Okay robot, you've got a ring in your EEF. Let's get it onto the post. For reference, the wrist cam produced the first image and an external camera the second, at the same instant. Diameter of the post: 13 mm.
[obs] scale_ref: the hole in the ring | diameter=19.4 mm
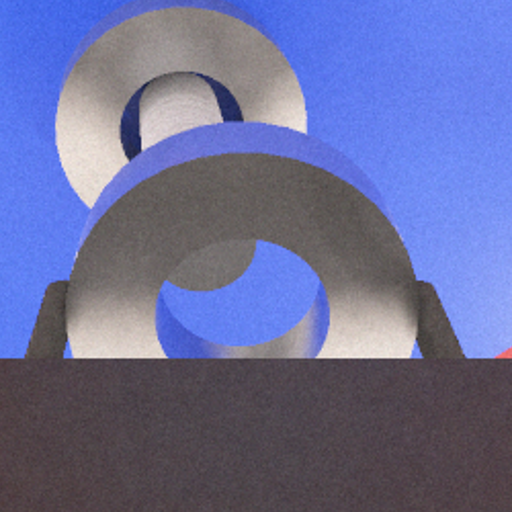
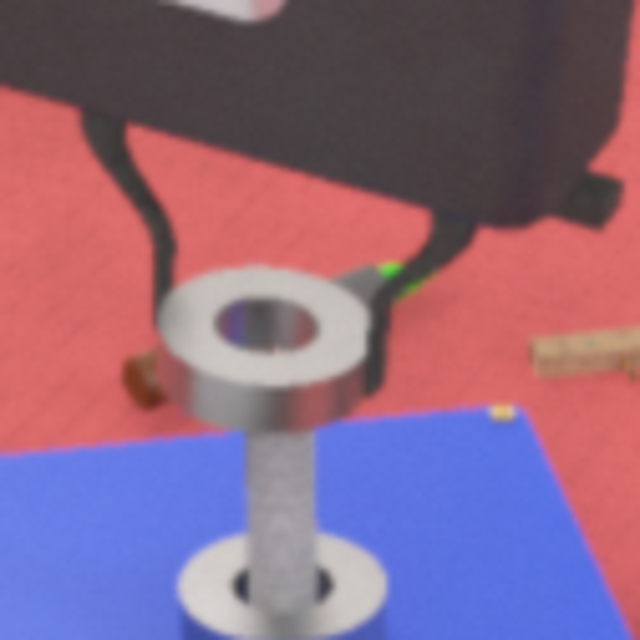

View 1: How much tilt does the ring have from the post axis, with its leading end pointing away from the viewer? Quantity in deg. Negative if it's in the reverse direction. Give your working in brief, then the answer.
If it were straight, the ring would be seen about 29° from end-on
It's seen about 26° from end-on
Its tail end leans 29 - 26 = 3° toward the viewer, so its leading end points away from the viewer
Final answer: 3
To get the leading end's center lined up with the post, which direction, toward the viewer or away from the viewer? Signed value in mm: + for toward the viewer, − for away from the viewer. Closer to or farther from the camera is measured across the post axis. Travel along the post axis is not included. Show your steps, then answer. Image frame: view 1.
View 1: leading end at (239, 275), post at (203, 244)
View 2: leading end at (264, 375), post at (278, 399)
Let g be the gap along the axis, d the offset away from view 1's camera, and s the offset to the right in view 1
s ≈ 3.5 mm
In view 1 it looks 4.5 mm out along the axis: 0.45 g + 0.89 d - 0.03 s = 4.5
In view 2 it looks 4.2 mm out along the axis: 0.87 g + 0.48 d + 0.12 s = 4.2
Solving: g = 2.1 mm, d = 4.1 mm
Final answer: 4.1
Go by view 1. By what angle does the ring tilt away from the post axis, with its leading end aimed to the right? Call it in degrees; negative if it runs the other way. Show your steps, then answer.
Leading end at (239, 275)
10 mm back along its center line: (242, 315)
If it were straight, that would be at (249, 317)
The difference has a component of 7.0 px to the left
At about 8.98 px/mm, that's 7.0 / 8.98 = 0.8 mm
Its tail end leans asin(0.8 / 10) = 5° that way, so its leading end points to the right
Final answer: 5
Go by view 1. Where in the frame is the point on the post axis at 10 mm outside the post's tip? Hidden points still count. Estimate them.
(210, 283)
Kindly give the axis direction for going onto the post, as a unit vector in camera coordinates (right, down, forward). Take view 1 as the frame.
[-0.09, -0.39, 0.92]
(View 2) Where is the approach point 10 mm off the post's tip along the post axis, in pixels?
(276, 350)
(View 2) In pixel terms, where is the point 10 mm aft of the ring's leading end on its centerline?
(266, 329)
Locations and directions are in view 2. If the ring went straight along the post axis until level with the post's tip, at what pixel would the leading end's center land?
(264, 385)
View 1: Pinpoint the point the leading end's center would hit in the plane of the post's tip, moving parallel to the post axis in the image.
(237, 267)
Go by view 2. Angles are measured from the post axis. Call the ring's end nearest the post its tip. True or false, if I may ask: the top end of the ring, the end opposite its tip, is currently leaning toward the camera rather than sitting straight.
True
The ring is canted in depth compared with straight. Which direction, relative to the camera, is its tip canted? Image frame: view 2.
Away from the camera
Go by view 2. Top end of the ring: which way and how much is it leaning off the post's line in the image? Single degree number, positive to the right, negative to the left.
4°
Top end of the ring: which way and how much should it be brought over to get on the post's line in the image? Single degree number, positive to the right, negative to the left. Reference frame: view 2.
-4°
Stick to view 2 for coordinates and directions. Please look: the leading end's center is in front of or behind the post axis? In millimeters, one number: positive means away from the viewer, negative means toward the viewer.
4.8
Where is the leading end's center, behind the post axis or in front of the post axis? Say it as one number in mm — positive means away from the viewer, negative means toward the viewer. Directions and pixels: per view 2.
4.8
